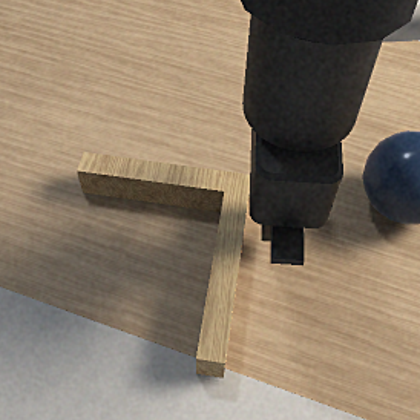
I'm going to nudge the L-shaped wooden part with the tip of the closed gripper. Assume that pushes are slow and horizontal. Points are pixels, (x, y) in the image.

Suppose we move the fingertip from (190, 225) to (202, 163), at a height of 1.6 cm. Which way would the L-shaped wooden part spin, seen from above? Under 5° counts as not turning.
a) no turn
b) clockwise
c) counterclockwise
a
